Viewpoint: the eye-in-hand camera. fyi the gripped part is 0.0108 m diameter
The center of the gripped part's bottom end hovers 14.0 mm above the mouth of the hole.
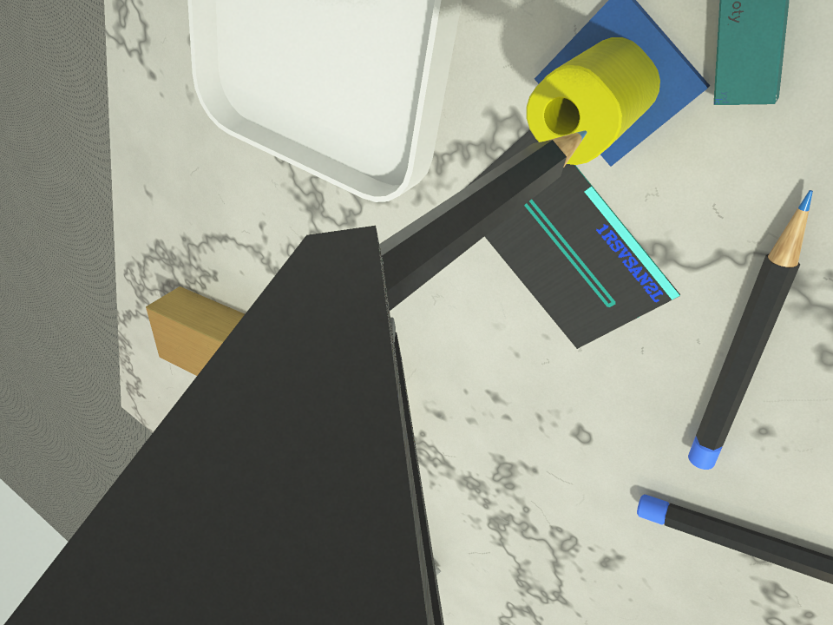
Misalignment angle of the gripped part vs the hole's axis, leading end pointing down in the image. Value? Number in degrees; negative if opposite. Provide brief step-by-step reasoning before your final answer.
Leading end at [585, 132]
50 mm back along its center line: [501, 192]
If it were straight, that would be at [507, 198]
The difference has a component of 4.4 px up in the image
At about 4.11 px/mm, that's 4.4 / 4.11 = 1.1 mm
Its rear end leans asin(1.1 / 50) = 1° that way, so its leading end points down in the image
Answer: 1
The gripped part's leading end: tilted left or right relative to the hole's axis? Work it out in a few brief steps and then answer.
Leading end at [585, 132]
50 mm back along its center line: [501, 192]
If it were straight, that would be at [507, 198]
The difference has a component of 6.6 px left
At about 4.18 px/mm, that's 6.6 / 4.18 = 1.6 mm
Its rear end leans asin(1.6 / 50) = 2° that way, so its leading end points right
Answer: right
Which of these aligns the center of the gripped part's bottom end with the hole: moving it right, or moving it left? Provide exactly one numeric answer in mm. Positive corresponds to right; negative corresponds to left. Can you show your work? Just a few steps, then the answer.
Leading end at [585, 132], hole at [561, 116]
Gap along the axis ≈ 14.0 mm
Pushed straight in, it lands at [601, 118]
Its miss has a component of 40.5 px right
Scale that way ≈ 3.29 px/mm
Offset = 40.5 / 3.29 = 12.3 mm
Answer: -12.3
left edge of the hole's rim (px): [543, 113]
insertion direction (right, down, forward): [0.53, -0.48, 0.70]
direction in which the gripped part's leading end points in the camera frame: [0.56, -0.45, 0.70]
